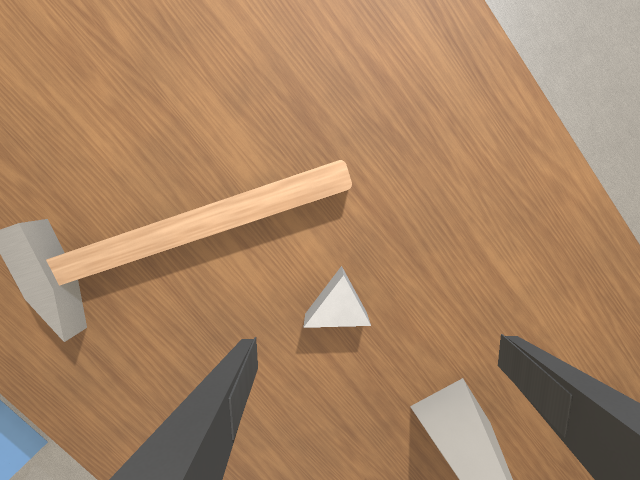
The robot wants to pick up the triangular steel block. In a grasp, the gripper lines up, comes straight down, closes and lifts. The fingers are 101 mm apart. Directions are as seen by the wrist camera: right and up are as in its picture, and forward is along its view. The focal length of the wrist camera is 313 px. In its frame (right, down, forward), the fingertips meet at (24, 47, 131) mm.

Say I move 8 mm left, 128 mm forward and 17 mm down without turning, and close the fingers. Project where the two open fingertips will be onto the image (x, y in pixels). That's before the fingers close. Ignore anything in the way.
(278, 317) and (400, 316)

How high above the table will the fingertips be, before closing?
8 mm

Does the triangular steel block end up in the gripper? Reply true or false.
true

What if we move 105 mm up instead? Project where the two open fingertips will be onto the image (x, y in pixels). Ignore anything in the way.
(257, 102) and (499, 98)

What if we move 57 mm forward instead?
(276, 318) and (444, 316)
